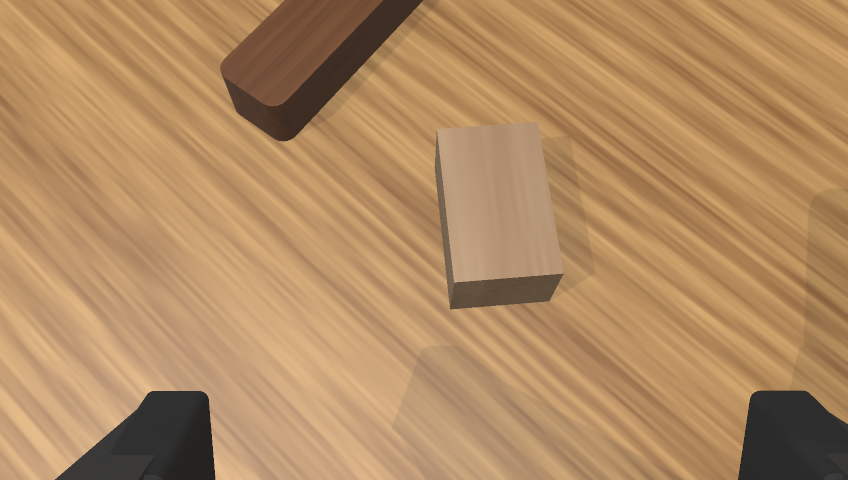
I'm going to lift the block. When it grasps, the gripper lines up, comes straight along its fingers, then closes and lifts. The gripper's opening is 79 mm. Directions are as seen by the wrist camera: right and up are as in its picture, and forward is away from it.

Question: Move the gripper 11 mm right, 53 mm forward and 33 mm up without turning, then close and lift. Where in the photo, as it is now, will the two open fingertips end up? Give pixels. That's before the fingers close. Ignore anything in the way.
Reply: (331, 229) and (693, 230)

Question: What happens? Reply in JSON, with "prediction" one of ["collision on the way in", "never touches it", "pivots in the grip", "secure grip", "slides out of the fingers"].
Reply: {"prediction": "never touches it"}

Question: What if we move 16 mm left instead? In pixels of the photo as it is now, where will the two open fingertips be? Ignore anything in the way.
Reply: (109, 451) and (637, 450)
